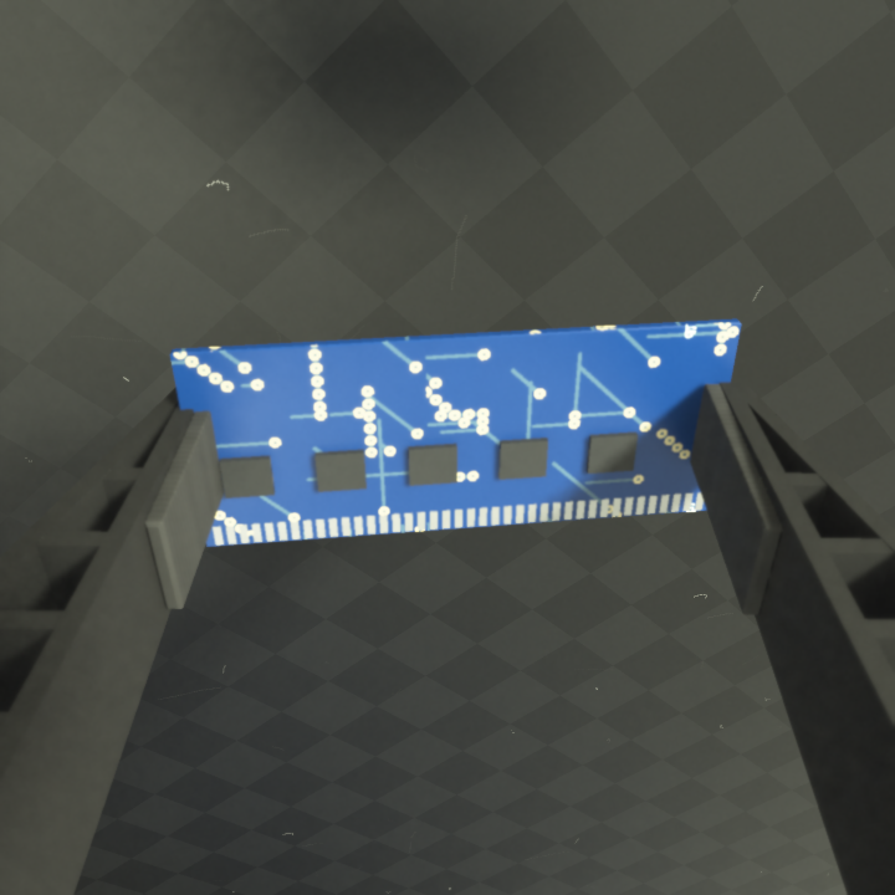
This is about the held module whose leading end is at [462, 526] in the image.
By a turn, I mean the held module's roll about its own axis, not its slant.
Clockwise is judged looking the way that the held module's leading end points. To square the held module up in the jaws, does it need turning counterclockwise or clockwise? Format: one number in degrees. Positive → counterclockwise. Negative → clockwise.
-7

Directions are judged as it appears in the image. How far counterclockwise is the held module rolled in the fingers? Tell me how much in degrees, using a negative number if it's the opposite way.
7

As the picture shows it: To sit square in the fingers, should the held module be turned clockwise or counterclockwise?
Clockwise
